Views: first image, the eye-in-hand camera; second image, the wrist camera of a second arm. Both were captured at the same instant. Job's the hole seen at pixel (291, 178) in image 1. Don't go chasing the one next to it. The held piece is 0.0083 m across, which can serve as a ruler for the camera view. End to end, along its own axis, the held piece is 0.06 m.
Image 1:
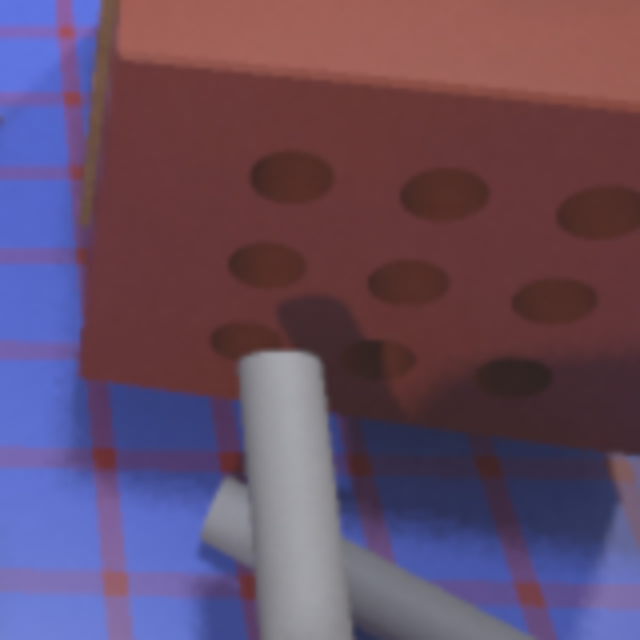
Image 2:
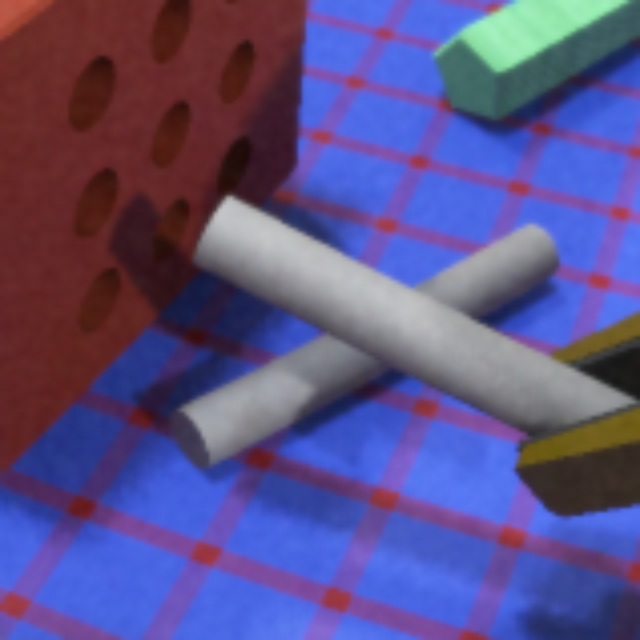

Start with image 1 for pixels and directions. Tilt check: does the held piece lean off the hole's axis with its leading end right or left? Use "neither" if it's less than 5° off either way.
neither
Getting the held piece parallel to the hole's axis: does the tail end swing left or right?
left
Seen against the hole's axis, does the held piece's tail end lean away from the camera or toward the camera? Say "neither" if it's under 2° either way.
away
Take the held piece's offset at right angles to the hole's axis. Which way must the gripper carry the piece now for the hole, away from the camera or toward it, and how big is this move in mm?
Toward the camera, 12 mm.
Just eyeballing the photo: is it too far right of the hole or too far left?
It's too far left.
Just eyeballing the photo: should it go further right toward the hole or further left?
It should go further right.
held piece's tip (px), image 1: (279, 365)
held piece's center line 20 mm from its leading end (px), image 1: (299, 568)
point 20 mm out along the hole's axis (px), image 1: (300, 337)
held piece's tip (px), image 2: (212, 230)
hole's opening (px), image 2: (92, 94)
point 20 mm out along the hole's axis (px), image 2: (254, 158)
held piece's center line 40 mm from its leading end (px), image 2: (546, 400)
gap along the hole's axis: 15 mm
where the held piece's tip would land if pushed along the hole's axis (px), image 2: (97, 181)
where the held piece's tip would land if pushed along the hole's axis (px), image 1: (274, 249)
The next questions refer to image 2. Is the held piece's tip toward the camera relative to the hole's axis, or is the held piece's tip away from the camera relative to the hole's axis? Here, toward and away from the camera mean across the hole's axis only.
away
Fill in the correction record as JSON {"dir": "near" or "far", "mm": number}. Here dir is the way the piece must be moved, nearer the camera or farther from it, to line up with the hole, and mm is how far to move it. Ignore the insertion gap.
{"dir": "near", "mm": 9}
